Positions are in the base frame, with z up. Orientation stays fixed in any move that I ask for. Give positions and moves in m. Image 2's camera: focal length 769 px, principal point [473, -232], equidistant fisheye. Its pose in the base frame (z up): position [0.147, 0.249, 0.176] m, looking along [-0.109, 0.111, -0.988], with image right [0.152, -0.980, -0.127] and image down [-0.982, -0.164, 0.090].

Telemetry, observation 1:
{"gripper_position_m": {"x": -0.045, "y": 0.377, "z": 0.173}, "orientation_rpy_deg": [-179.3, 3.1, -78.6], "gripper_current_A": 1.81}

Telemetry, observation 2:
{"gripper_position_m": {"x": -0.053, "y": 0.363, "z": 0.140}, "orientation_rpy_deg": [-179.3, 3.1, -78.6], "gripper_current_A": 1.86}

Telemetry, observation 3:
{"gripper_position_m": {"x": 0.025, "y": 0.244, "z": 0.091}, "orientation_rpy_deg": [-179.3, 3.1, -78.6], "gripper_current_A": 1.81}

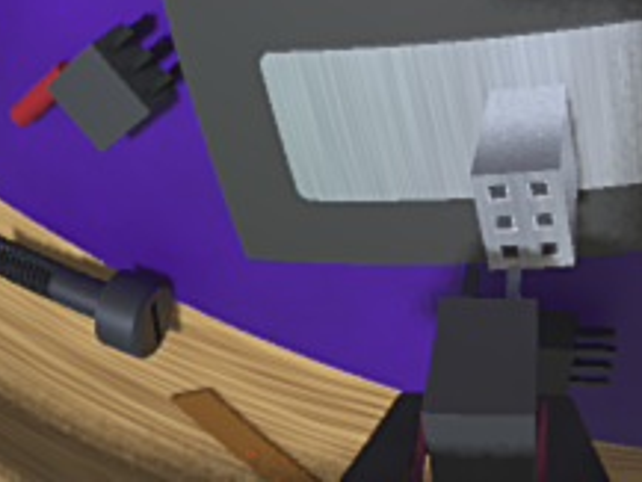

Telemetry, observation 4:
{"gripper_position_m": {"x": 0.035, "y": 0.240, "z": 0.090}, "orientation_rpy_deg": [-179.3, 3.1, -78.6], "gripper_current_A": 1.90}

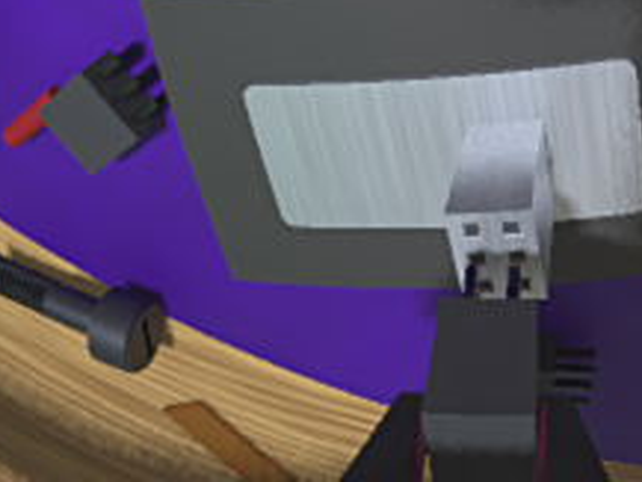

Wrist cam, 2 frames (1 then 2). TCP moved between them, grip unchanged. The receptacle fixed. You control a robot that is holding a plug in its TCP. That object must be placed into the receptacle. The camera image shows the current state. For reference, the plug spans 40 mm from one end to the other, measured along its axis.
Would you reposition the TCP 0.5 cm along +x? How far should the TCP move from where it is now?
{"x": 0.005, "y": 0.000, "z": 0.000}

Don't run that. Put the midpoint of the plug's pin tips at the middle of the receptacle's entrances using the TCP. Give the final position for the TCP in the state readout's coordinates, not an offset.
{"x": 0.039, "y": 0.241, "z": 0.082}
